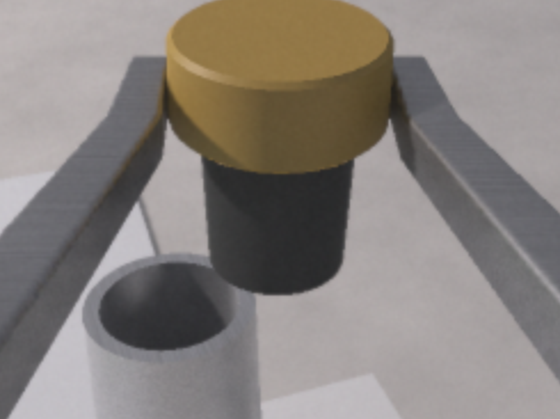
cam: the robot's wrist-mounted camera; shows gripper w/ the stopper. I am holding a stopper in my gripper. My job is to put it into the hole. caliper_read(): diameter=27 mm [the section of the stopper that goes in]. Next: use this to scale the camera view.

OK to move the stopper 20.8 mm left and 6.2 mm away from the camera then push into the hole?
Not yet. Tilt the stopper's rear end 2° left, pivoting on its lower end. Then make that move, and slide it straight in.
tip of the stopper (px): (276, 252)
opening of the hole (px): (169, 303)
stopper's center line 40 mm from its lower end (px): (279, 56)
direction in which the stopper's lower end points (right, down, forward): [0.00, 0.90, 0.43]
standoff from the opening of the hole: 14.4 mm
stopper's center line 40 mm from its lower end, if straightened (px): (268, 54)
